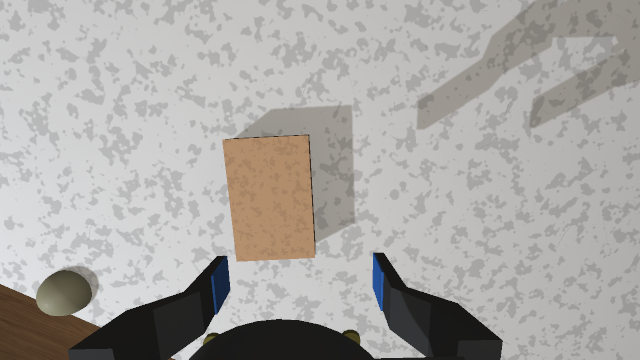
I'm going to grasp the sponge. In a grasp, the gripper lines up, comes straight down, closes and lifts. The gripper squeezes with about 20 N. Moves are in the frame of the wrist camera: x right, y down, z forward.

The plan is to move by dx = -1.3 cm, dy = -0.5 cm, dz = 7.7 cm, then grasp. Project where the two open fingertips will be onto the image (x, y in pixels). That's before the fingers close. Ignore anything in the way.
(246, 232) and (337, 230)

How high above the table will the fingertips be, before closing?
1.7 cm

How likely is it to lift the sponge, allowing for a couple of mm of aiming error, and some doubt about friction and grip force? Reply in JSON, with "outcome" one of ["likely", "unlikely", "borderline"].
{"outcome": "unlikely"}

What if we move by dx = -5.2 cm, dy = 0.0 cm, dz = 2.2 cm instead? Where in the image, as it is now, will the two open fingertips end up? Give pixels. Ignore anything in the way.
(153, 259) and (276, 257)

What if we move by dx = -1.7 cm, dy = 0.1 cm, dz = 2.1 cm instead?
(212, 262) and (336, 259)

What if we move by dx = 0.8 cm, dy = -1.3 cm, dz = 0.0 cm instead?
(245, 247) and (388, 244)

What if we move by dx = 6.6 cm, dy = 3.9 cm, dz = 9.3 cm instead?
(344, 280) and (428, 279)
